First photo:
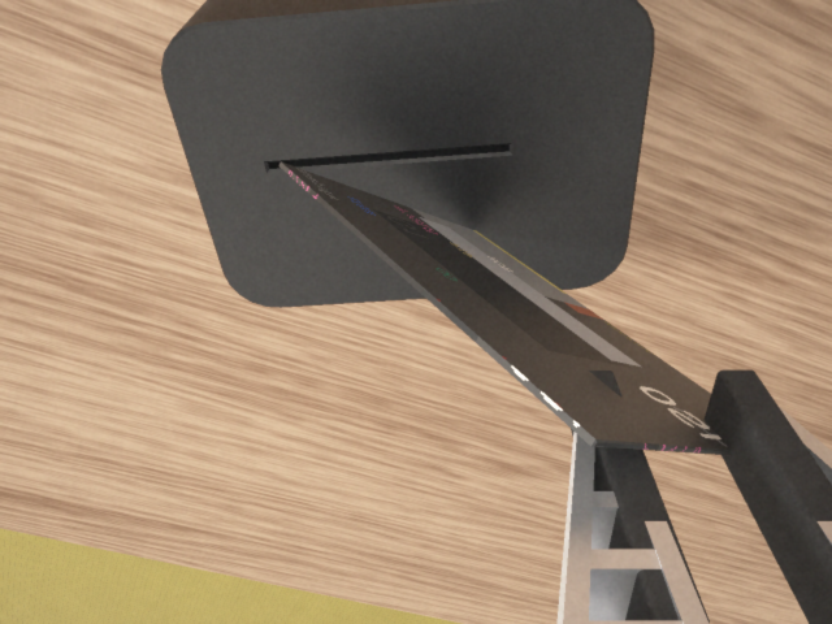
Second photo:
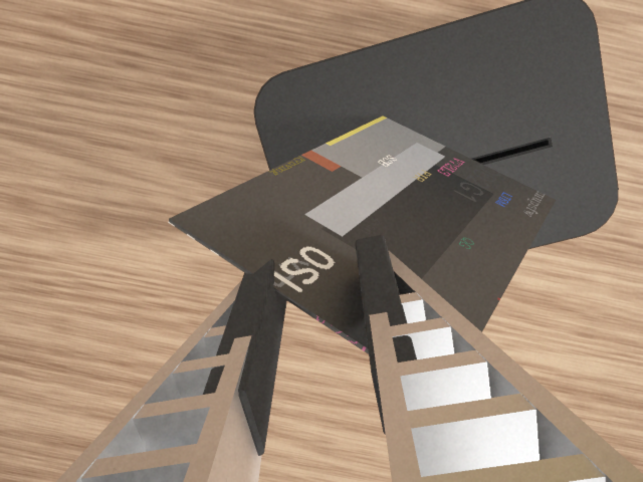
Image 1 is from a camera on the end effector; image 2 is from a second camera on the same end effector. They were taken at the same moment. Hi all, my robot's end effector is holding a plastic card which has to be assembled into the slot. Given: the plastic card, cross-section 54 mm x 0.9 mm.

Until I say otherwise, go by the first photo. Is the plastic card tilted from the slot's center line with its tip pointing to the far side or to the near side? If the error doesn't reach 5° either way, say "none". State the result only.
Far side
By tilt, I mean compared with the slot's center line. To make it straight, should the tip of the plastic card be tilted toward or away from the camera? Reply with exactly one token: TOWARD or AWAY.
TOWARD
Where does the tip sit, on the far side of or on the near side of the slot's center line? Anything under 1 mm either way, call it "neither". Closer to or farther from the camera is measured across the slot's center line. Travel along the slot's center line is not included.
Far side
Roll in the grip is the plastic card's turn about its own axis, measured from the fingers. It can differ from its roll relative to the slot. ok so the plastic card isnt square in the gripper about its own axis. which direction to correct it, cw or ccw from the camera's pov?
ccw
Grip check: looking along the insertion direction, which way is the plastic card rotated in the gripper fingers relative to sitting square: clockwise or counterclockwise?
Clockwise
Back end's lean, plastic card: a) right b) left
a
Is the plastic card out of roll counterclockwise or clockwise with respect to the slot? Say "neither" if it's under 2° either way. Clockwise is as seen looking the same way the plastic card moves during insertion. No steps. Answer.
Clockwise
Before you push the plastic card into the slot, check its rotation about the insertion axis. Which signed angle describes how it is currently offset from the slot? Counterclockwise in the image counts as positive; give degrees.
-36°
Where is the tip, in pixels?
(388, 202)
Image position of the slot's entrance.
(387, 158)
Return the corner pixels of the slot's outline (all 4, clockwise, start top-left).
(270, 163), (506, 146), (506, 153), (271, 170)
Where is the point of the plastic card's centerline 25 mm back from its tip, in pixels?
(452, 250)
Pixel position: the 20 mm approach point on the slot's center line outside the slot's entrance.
(384, 203)
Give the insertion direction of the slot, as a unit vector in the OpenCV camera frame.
[0.00, -0.63, 0.78]
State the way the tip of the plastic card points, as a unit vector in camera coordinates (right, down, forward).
[-0.51, -0.48, 0.71]
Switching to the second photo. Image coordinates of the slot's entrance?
(459, 166)
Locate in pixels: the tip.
(464, 156)
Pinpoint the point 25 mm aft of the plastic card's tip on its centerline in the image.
(431, 183)
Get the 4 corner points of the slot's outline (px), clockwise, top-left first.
(373, 186), (546, 140), (547, 145), (374, 191)
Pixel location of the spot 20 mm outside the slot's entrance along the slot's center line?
(474, 176)
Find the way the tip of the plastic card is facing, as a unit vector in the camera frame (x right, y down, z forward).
[0.52, -0.39, 0.76]
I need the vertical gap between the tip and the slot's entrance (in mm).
11.6
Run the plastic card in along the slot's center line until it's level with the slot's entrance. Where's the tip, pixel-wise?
(455, 152)
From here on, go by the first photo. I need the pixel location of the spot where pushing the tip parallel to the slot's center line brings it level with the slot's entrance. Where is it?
(390, 176)
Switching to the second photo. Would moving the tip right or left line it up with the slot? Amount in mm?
1.4 mm right
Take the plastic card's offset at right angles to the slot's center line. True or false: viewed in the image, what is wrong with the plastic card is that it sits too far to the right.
False
